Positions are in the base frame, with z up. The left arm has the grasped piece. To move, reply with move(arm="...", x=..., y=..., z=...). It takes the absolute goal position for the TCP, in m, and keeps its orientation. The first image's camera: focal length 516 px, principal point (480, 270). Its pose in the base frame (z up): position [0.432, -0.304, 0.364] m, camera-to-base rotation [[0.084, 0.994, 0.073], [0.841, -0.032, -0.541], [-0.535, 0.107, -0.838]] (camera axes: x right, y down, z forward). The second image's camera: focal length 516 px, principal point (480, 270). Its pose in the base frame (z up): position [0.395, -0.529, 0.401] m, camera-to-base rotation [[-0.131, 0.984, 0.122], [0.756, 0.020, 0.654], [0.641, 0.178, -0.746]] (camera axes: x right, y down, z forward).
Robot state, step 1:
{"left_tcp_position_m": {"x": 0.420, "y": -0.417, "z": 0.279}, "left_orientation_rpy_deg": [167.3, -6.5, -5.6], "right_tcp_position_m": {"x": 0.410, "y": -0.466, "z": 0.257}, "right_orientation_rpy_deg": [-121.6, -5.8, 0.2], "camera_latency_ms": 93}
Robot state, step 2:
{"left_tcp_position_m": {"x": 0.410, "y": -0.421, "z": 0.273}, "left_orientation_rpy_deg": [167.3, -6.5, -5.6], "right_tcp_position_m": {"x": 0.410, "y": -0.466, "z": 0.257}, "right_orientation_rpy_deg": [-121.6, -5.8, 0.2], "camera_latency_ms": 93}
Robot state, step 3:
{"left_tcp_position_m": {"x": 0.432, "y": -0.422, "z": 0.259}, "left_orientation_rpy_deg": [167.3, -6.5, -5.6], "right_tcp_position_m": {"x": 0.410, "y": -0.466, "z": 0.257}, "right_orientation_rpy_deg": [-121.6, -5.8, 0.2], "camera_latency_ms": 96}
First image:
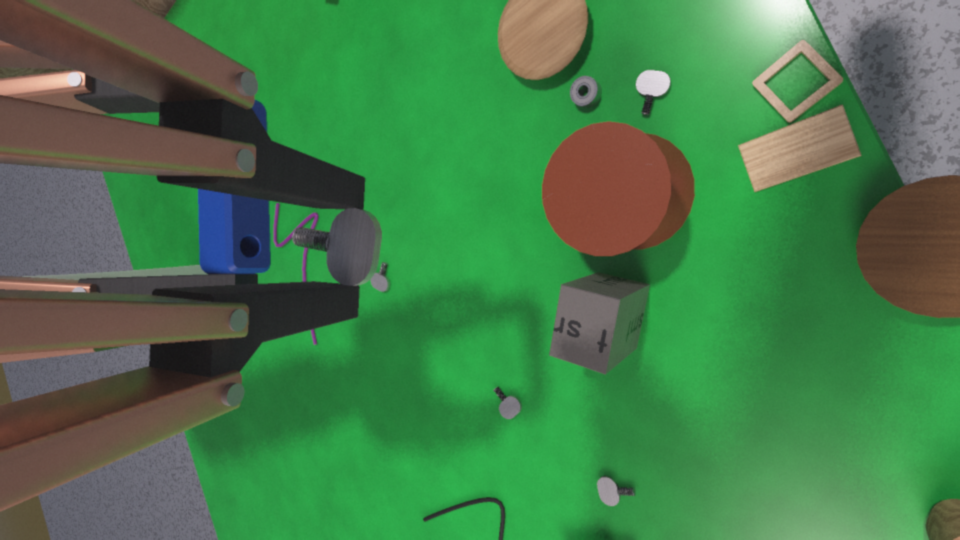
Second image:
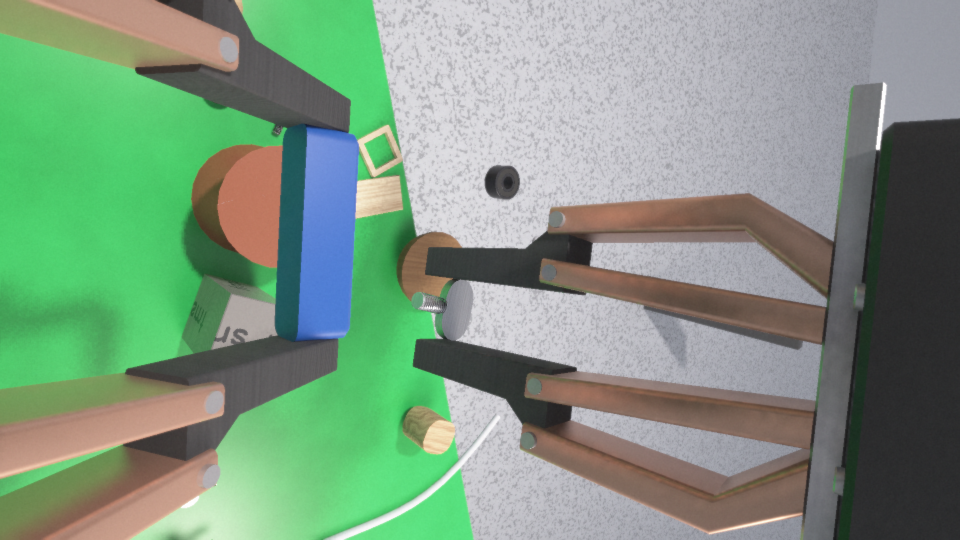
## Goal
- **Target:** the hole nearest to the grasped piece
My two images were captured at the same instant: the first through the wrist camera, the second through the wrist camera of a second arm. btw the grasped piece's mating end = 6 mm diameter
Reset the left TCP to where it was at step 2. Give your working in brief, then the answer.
Now at {"x": 0.432, "y": -0.422, "z": 0.259}
Move by {"x": -0.022, "y": 0.001, "z": 0.014}
x: 0.432 - 0.022 = 0.410
y: -0.422 + 0.001 = -0.421
z: 0.259 + 0.014 = 0.273
Answer: move(arm="left", x=0.410, y=-0.421, z=0.273)
